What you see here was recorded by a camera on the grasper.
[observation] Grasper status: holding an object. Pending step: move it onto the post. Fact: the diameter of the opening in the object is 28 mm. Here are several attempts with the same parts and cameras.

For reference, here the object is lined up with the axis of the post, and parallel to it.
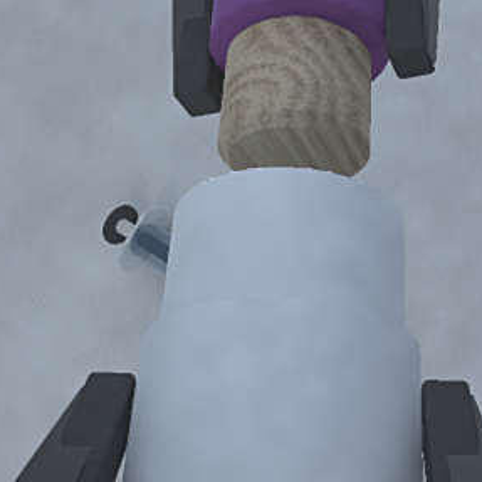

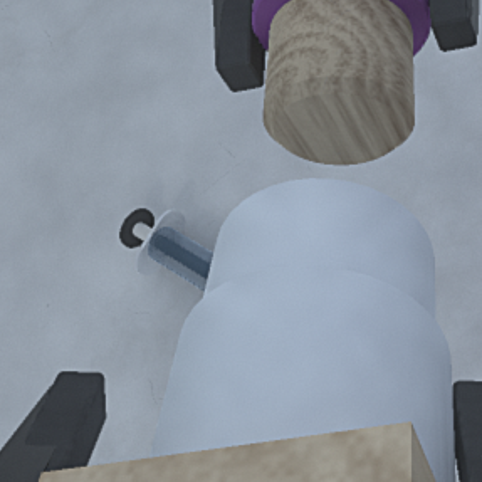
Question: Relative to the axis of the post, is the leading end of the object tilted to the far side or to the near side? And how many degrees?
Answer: far side, 19 deg
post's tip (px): [338, 131]

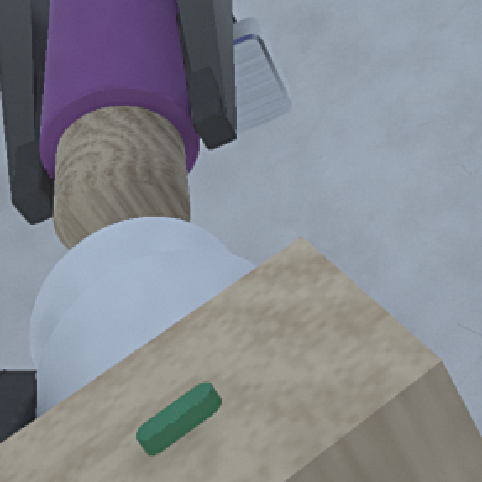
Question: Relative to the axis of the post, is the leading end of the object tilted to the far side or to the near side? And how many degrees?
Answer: far side, 24 deg
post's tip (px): [123, 225]

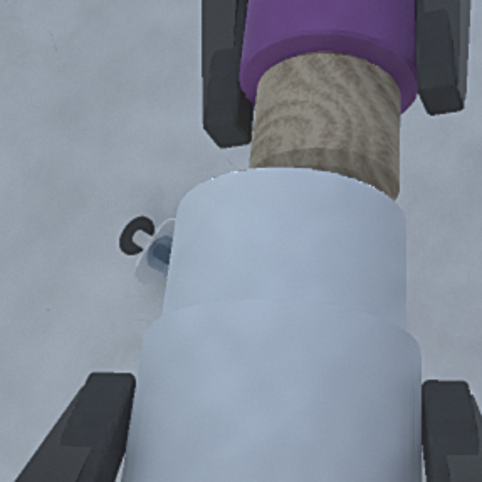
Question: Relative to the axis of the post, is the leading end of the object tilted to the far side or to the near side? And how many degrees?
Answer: near side, 1 deg
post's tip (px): [322, 197]

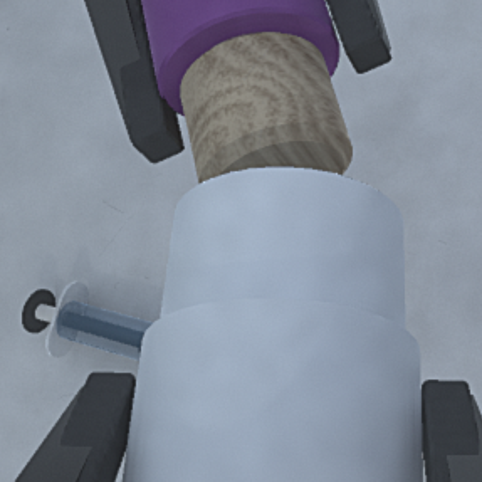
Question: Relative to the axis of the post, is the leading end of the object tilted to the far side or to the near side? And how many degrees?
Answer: 0 deg
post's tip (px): [279, 179]

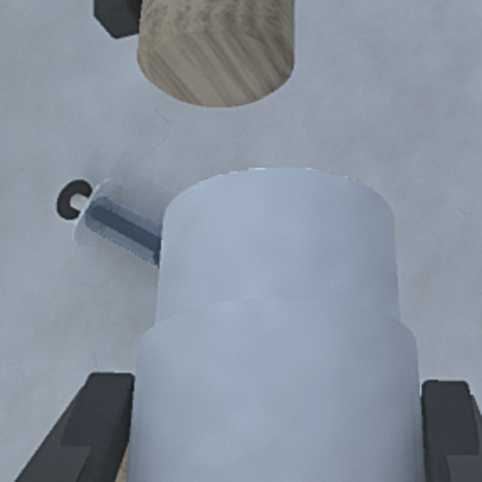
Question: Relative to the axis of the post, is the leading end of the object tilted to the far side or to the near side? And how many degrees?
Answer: 0 deg
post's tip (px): [215, 71]

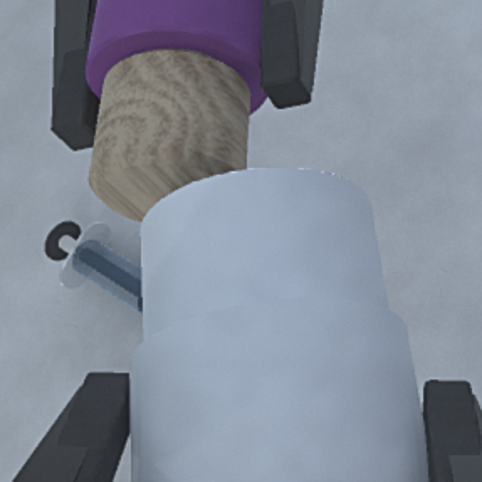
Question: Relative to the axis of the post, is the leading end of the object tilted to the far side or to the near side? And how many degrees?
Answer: 0 deg
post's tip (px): [166, 196]

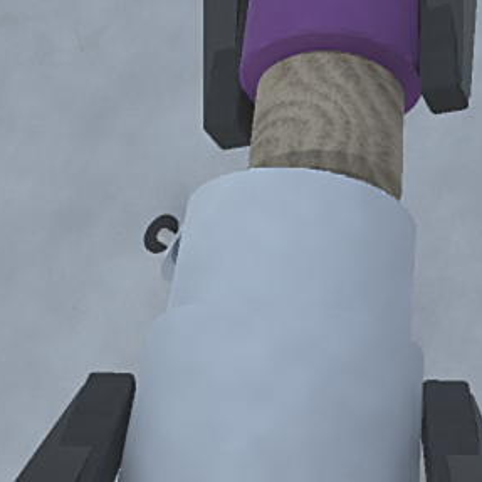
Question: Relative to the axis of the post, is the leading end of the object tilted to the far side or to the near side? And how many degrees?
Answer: near side, 1 deg
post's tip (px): [323, 200]
